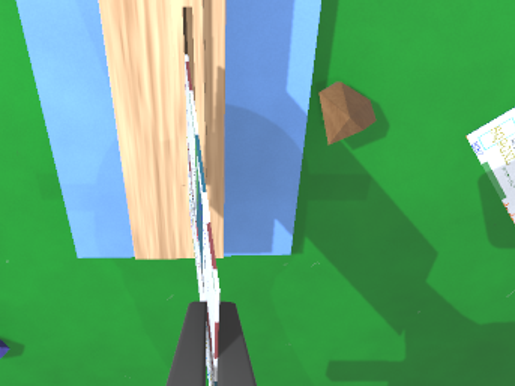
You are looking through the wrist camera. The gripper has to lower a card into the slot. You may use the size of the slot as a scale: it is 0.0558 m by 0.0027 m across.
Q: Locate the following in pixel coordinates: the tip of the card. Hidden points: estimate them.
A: [188, 138]

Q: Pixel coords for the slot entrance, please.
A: [190, 102]

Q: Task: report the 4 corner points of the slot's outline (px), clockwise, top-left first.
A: [182, 7], [192, 6], [197, 178], [189, 178]

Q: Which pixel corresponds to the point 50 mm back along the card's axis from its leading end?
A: [202, 255]

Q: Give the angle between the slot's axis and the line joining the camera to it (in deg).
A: 29.9°

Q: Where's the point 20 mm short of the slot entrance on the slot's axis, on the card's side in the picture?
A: [190, 139]

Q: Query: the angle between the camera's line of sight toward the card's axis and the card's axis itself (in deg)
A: 36.3°

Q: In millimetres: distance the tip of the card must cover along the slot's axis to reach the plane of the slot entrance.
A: 8.2 mm

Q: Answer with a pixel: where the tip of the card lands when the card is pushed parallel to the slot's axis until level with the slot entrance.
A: [188, 123]

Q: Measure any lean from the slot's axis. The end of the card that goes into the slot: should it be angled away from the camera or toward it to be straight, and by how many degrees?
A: Away from the camera, 3.3°

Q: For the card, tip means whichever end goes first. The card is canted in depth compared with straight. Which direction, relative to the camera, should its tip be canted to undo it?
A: Away from the camera

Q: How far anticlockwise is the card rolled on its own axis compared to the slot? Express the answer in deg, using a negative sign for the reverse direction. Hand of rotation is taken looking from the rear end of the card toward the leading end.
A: -0.7

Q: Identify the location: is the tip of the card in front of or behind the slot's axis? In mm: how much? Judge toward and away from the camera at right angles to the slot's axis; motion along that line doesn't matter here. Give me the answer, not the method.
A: behind, 7.3 mm

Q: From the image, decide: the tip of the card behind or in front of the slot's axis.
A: behind

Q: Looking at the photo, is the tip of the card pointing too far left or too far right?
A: It's pointing too far left.

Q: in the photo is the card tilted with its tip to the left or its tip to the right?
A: left
